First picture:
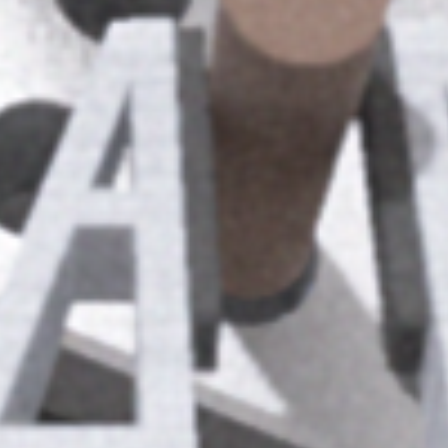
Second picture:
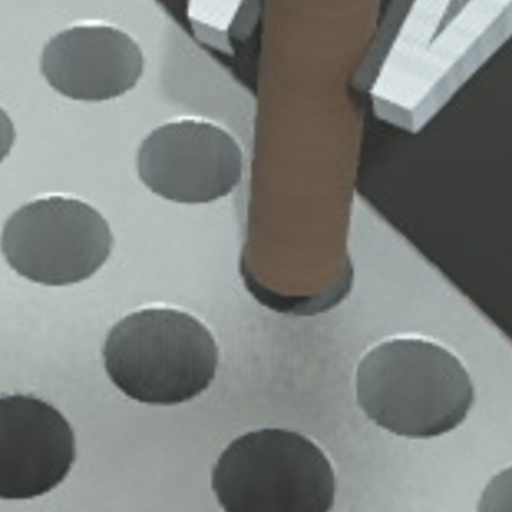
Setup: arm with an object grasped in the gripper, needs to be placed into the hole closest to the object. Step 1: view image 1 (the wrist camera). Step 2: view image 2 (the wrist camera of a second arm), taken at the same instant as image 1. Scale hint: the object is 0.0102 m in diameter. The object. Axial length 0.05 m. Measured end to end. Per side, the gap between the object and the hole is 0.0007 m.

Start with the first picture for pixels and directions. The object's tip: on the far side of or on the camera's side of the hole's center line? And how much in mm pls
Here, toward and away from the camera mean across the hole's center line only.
Far side, 0.7 mm

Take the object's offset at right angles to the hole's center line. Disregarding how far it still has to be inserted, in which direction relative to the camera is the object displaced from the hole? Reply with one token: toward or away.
away
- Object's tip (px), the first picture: [247, 233]
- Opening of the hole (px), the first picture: [244, 251]
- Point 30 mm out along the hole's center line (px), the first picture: [274, 123]
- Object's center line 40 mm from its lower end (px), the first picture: [292, 45]
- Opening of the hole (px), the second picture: [297, 267]
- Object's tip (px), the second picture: [294, 255]
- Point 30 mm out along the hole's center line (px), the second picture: [318, 72]
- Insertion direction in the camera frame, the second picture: [0.02, 0.68, 0.73]
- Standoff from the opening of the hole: 2.6 mm
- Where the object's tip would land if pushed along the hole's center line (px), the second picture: [292, 271]
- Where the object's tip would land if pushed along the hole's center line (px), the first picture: [245, 243]

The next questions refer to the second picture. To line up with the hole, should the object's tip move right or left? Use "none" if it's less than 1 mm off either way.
none

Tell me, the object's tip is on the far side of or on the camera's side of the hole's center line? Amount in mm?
Camera's side, 0.6 mm
